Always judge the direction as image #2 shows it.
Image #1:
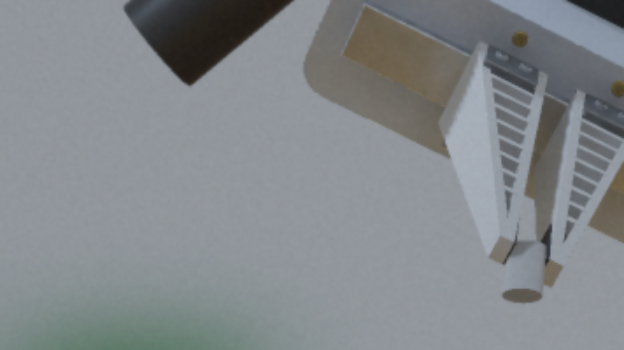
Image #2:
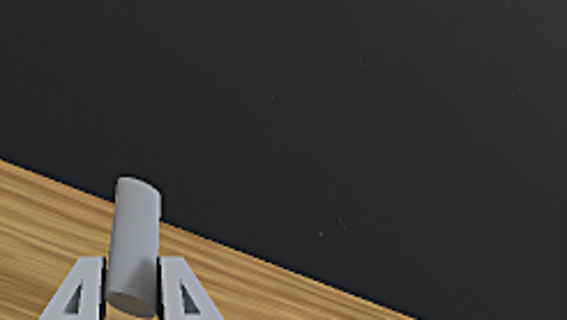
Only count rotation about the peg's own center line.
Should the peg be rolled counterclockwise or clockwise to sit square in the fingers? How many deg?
counterclockwise, 25.5°
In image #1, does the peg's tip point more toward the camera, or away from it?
toward
